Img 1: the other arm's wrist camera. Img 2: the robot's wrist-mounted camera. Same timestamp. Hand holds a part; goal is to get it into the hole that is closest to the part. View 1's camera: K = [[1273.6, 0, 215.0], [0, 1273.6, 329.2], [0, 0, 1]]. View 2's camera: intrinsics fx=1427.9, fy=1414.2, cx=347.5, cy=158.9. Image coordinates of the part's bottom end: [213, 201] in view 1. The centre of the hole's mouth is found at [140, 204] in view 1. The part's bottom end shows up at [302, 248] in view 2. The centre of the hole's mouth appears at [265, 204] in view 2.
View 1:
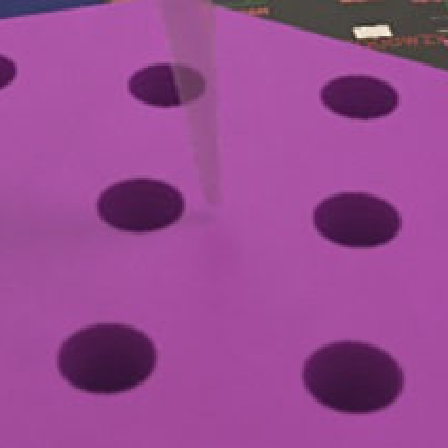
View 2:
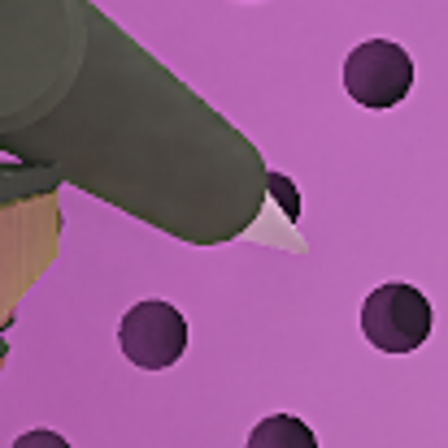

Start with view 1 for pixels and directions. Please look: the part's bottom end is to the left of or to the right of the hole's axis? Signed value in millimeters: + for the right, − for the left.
9.0

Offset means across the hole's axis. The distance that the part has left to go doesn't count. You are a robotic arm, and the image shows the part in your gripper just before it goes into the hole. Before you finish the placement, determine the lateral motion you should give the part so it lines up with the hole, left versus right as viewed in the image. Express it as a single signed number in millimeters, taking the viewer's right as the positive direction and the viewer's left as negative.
-9.0 mm

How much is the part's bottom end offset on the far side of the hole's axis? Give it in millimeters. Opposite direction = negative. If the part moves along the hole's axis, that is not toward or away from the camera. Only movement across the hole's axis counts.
-2.3

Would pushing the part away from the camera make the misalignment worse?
No

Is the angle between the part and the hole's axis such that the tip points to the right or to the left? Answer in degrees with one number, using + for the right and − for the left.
7

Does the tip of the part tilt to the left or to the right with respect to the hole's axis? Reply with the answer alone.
Right

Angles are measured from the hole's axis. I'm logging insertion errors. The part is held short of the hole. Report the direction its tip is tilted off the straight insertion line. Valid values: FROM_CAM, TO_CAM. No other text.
TO_CAM
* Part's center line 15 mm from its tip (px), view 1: [198, 95]
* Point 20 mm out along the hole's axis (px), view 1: [135, 67]
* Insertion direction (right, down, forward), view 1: [-0.01, 0.72, 0.70]
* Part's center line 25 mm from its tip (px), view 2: [264, 223]
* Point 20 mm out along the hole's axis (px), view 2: [241, 197]
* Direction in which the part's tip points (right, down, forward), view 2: [0.18, 0.20, 0.96]
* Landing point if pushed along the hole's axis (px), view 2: [304, 248]
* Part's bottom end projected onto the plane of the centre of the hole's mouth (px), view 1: [213, 215]

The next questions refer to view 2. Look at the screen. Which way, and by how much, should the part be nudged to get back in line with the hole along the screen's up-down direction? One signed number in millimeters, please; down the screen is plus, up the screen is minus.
-6.9 mm

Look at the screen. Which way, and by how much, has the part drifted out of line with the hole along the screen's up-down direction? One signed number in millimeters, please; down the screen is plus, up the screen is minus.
+6.9 mm
